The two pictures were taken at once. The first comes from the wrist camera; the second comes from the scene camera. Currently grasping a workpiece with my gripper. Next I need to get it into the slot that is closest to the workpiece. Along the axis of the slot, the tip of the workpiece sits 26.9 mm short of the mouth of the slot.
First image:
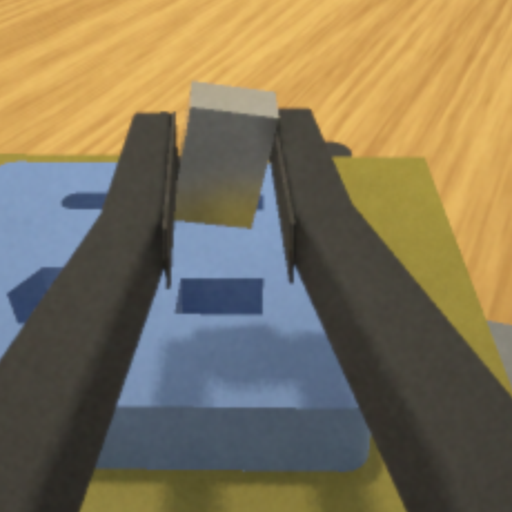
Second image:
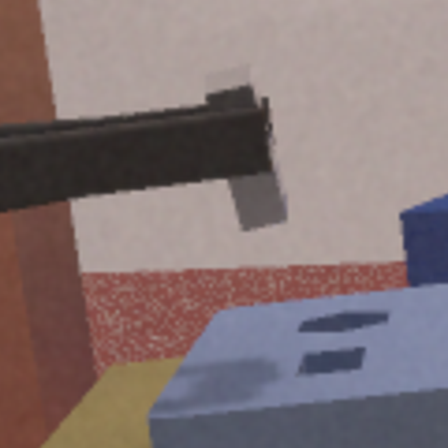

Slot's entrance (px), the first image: (220, 295)
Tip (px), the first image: (211, 210)
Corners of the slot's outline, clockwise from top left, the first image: (180, 277), (263, 278), (262, 315), (174, 314)
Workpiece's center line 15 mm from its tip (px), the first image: (225, 144)
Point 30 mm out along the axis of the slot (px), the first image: (217, 171)
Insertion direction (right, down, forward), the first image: [0.00, 0.91, 0.42]
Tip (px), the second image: (264, 213)
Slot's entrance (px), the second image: (331, 361)
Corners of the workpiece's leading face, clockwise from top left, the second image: (242, 206), (286, 195), (288, 221), (242, 232)
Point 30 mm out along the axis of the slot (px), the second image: (309, 190)
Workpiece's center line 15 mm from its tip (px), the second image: (242, 131)
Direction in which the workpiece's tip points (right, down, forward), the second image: [0.23, 0.91, 0.35]
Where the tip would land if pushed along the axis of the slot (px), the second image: (285, 365)
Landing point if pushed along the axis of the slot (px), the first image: (214, 323)
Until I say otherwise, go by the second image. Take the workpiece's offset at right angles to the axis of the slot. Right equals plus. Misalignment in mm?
-8.1 mm
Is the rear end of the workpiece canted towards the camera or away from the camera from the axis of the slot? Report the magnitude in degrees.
Towards, 10.2°
